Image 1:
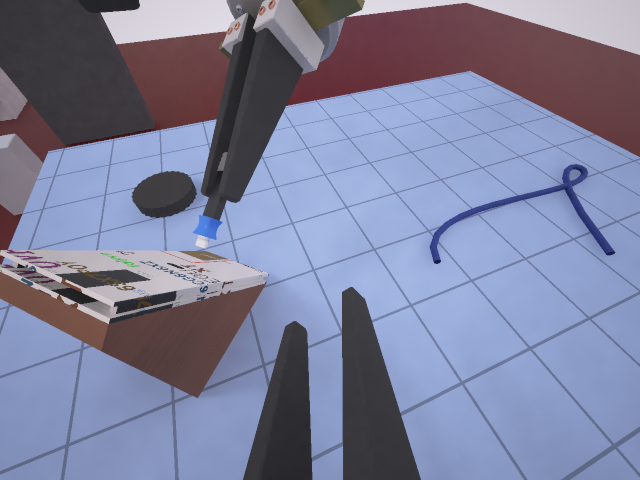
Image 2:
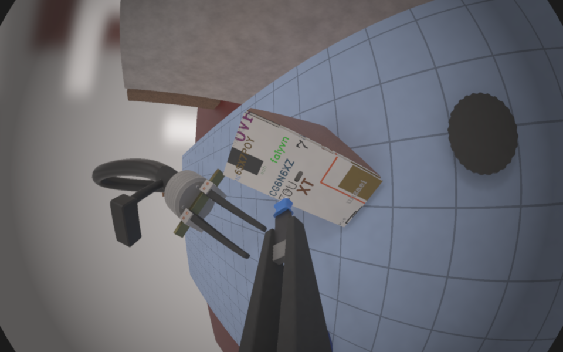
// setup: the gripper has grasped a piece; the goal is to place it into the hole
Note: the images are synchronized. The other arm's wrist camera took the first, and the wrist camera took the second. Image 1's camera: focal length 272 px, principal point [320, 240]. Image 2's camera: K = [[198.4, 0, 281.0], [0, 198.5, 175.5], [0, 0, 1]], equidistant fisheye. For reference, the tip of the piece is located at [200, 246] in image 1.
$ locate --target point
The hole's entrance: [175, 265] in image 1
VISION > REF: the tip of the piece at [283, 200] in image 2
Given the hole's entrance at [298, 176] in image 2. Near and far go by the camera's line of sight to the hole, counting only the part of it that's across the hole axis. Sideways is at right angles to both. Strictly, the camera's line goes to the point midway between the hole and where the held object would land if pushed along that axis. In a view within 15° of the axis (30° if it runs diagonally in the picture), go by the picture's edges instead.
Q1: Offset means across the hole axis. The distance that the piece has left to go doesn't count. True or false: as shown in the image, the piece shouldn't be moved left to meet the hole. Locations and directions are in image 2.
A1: True
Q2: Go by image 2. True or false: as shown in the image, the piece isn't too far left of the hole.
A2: False
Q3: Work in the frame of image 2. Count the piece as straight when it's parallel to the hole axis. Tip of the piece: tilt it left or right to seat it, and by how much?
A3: Right by 8°
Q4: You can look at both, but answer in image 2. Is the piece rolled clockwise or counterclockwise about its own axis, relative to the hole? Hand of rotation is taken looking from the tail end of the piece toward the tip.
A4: clockwise
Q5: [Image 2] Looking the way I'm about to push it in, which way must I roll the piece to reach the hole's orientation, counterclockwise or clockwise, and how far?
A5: Counterclockwise, 26°.
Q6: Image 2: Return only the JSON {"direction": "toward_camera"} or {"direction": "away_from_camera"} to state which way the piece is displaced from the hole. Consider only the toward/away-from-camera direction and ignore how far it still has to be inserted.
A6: {"direction": "away_from_camera"}
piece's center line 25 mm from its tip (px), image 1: [215, 204]
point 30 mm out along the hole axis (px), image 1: [189, 216]
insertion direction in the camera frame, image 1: [-0.29, 0.96, 0.03]
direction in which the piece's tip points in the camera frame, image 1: [-0.29, 0.95, -0.11]
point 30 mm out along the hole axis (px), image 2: [296, 198]
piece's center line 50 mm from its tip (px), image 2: [283, 252]
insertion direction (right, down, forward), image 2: [0.13, -0.51, 0.85]
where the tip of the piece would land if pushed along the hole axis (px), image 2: [285, 188]
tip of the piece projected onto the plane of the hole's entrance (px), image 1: [192, 275]
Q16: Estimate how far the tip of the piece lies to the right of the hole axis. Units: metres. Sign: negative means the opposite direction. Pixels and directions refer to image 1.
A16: +0.0097
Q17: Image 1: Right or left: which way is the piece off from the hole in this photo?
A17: It's off to the right.
